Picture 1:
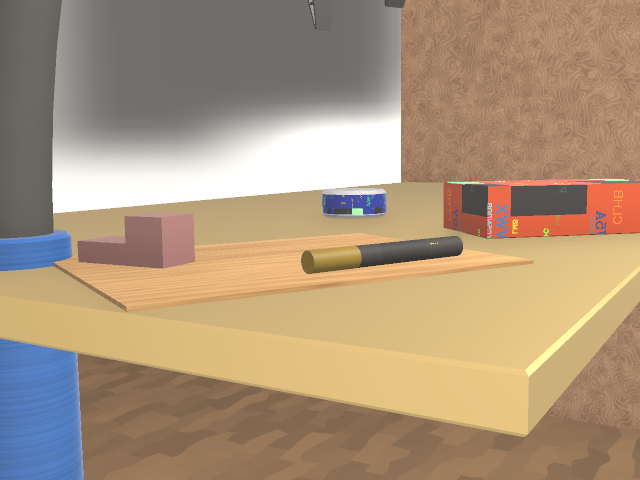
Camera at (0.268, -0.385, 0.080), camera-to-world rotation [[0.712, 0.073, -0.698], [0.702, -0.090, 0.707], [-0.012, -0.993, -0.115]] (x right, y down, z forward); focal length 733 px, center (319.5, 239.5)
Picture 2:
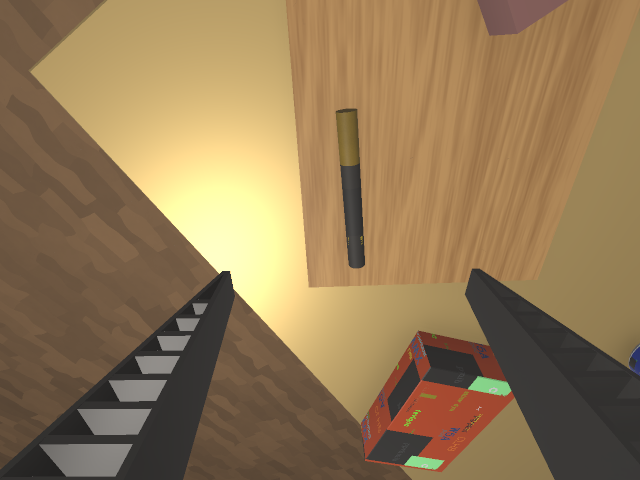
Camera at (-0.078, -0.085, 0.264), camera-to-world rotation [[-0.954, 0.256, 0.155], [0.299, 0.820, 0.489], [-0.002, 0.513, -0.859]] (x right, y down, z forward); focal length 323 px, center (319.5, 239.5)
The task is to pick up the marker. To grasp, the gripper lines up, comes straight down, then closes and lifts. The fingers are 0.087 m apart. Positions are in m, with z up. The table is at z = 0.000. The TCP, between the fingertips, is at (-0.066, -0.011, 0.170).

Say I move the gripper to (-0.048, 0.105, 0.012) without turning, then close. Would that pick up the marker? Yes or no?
No

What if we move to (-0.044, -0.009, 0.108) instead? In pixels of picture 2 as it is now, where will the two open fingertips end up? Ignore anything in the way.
(225, 225) and (384, 223)

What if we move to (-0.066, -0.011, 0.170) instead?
(232, 283) and (468, 281)

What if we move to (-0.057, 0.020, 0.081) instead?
(272, 237) and (405, 235)
